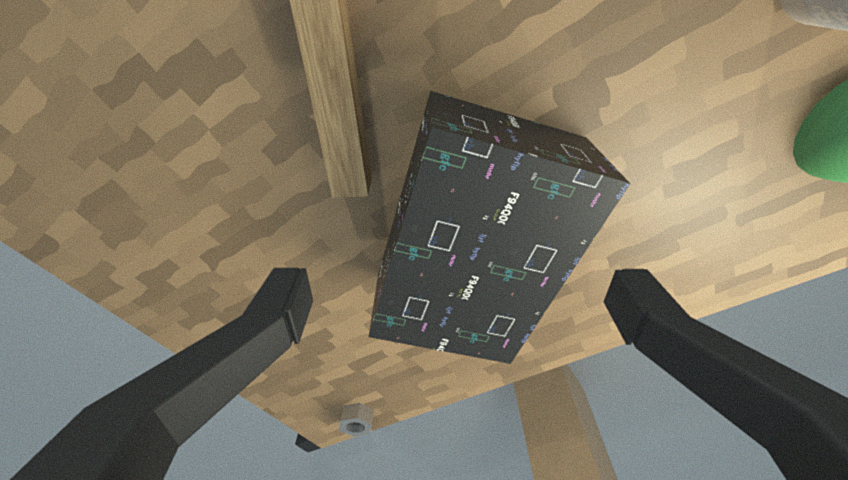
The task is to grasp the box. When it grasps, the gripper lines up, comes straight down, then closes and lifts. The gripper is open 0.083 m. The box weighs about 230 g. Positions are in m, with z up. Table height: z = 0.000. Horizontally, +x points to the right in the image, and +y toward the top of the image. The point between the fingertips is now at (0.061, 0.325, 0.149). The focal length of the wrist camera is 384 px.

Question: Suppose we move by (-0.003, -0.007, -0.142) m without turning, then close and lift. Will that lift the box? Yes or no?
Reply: No

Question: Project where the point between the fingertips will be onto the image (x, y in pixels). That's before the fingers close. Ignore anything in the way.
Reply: (435, 131)

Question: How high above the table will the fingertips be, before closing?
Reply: 0.007 m
